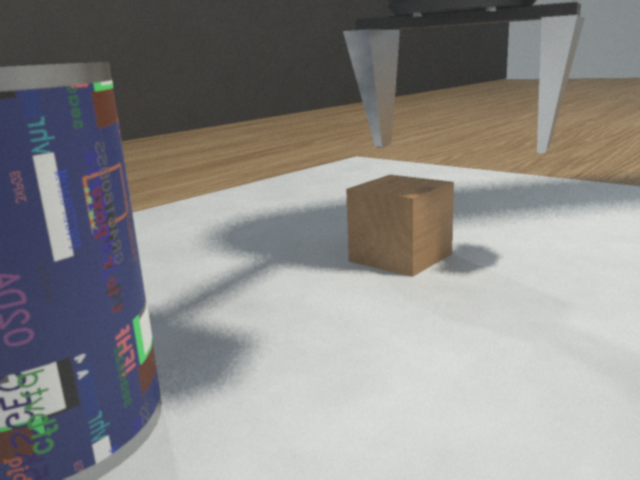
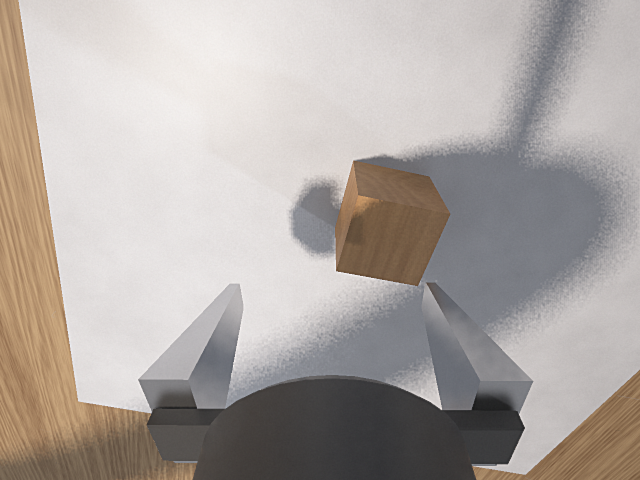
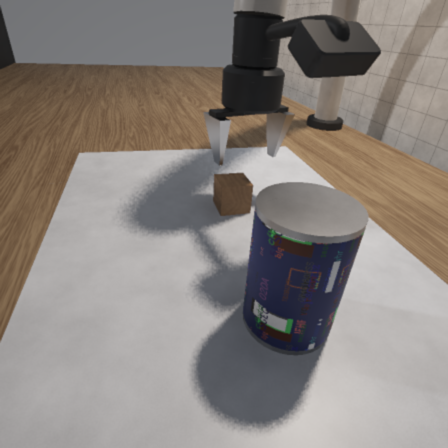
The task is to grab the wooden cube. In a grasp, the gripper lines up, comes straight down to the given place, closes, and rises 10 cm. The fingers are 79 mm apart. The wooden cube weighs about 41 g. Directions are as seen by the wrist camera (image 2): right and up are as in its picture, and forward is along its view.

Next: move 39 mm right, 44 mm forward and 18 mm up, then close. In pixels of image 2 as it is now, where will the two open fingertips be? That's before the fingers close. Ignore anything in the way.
(327, 251) and (471, 250)

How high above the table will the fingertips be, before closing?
11 mm

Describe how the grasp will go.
It's held firmly, and lifts cleanly.
